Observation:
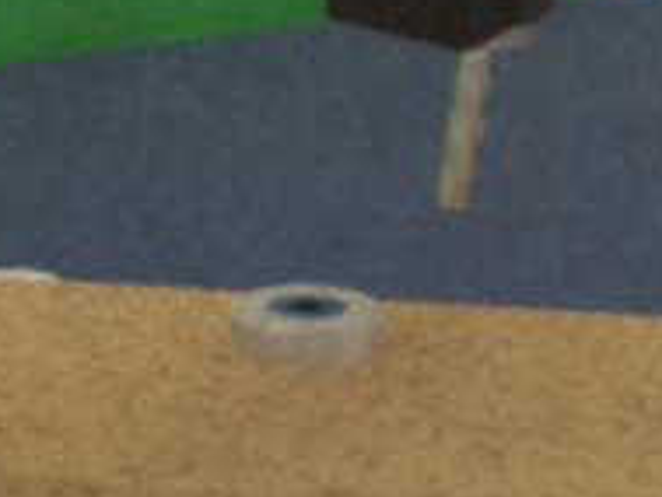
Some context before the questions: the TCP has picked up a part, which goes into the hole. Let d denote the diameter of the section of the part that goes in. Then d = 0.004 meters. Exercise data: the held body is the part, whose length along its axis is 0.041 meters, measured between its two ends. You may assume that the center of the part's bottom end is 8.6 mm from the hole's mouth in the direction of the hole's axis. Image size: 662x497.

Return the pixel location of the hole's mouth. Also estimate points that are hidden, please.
(308, 306)
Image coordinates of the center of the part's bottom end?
(452, 204)
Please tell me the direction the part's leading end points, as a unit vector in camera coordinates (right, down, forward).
[-0.16, 0.90, 0.41]
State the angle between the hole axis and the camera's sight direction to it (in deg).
73
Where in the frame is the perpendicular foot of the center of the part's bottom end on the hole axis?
(309, 225)
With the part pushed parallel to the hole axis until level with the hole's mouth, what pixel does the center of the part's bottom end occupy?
(449, 282)
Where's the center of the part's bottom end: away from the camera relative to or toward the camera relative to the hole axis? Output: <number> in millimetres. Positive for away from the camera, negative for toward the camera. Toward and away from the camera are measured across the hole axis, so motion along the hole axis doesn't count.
10.8
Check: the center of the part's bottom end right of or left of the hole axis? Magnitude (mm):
14.9 mm right
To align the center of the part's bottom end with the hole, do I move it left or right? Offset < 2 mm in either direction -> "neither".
Left
